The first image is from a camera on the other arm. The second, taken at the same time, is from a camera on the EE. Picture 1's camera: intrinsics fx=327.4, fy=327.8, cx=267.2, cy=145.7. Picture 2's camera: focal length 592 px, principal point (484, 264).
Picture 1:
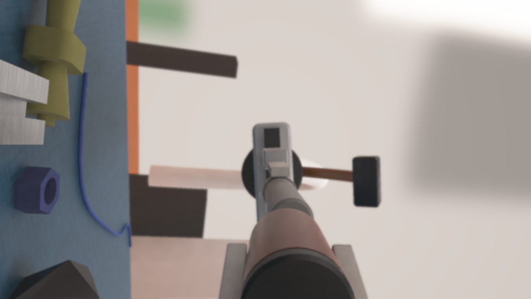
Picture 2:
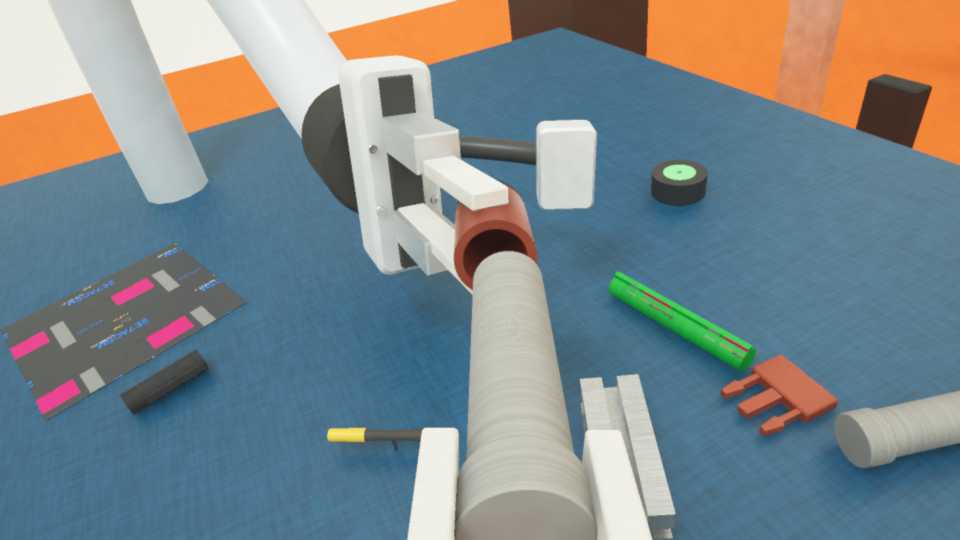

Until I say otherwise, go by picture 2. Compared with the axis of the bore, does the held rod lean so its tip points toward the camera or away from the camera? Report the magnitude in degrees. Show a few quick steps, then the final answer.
Tip at (507, 280)
50 mm back along its center line: (514, 375)
If it were straight, that would be at (520, 370)
The difference has a component of 4.6 px away from the camera
At about 3.32 px/mm, that's 4.6 / 3.32 = 1.4 mm
Its back end leans asin(1.4 / 50) = 2° that way, so its tip points toward the camera
Final answer: 2 deg toward
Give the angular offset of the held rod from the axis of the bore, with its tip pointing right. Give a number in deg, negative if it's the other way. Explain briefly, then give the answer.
Tip at (507, 280)
50 mm back along its center line: (514, 375)
If it were straight, that would be at (520, 370)
The difference has a component of 6.6 px left
At about 4.02 px/mm, that's 6.6 / 4.02 = 1.6 mm
Its back end leans asin(1.6 / 50) = 2° that way, so its tip points right
Final answer: 2
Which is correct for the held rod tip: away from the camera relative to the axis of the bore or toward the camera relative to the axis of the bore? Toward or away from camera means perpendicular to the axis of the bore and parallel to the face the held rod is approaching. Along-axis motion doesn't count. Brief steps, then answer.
Picture 2: tip at (507, 280), bore at (495, 259)
Picture 1: tip at (291, 220), bore at (286, 245)
Let g be the gap along the axis, d the offset away from picture 2's camera, and s the offset to the right in picture 2
s ≈ 3.3 mm
In picture 2 it looks 7.2 mm out along the axis: 0.42 g + 0.91 d - 0.02 s = 7.2
In picture 1 it looks 4.5 mm across the axis (right is positive): -0.97 d + 0.25 s = 4.5
Solving: g = 25.5 mm, d = -3.8 mm
Final answer: Toward
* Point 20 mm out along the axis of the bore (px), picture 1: (284, 230)
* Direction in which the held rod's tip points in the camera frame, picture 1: [0.03, 0.02, -1.00]
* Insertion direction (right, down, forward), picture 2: [-0.03, -0.42, 0.91]
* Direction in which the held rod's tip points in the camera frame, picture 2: [0.00, -0.45, 0.89]
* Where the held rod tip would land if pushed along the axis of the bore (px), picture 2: (503, 248)
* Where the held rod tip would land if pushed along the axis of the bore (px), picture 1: (296, 238)
